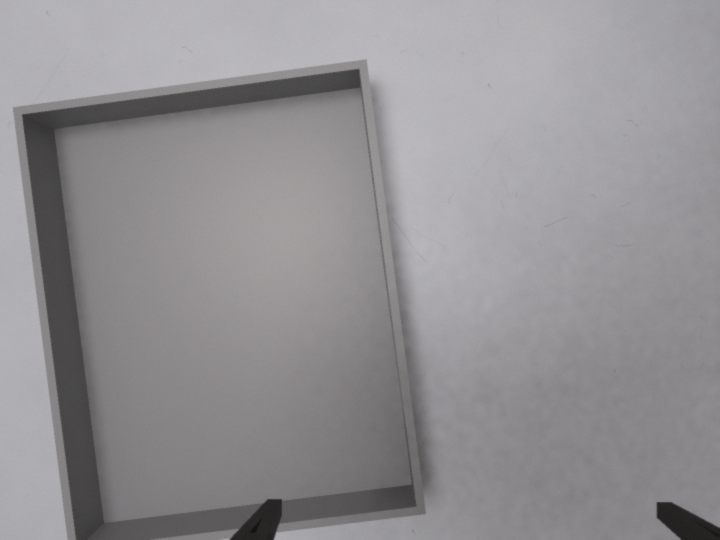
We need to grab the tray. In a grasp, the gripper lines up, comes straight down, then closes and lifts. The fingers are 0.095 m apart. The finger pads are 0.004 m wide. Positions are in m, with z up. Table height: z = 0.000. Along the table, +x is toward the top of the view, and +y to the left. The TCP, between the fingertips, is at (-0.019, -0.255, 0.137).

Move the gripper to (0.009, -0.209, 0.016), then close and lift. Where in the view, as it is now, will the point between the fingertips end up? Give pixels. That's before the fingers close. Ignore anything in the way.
(326, 335)

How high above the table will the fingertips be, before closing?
0.016 m

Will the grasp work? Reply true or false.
true

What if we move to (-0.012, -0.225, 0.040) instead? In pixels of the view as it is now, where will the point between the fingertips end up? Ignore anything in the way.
(357, 389)

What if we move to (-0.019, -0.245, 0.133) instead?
(425, 499)

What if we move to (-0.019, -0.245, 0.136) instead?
(427, 506)
